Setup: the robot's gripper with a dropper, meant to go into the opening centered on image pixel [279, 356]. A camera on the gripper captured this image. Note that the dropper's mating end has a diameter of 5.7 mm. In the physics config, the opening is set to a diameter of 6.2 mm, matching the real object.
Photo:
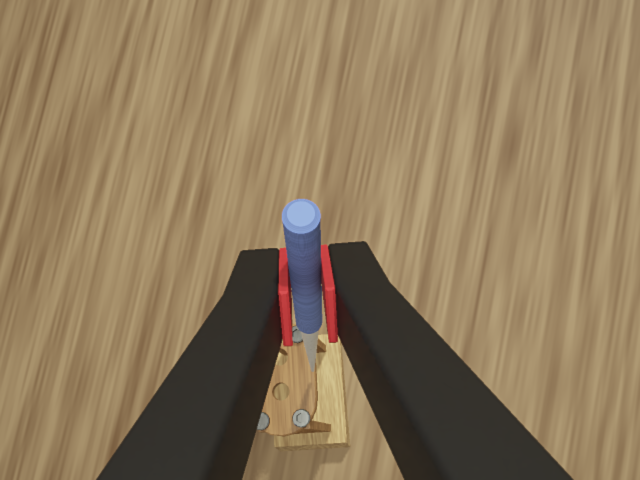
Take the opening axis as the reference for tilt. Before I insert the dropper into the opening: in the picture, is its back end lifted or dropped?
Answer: Lifted
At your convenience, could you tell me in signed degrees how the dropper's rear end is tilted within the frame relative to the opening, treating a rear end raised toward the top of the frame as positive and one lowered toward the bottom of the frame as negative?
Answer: +7.8°
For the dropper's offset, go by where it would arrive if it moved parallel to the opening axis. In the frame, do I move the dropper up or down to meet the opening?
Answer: up
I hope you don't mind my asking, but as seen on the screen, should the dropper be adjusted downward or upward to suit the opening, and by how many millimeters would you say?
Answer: Upward, 5.6 mm
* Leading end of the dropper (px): (312, 370)
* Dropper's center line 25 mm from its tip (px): (311, 350)
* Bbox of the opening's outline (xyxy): [270, 348, 287, 365]
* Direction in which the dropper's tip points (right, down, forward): [0.01, 0.41, 0.91]
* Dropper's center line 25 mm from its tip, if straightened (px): (298, 361)
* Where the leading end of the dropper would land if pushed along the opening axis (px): (315, 372)
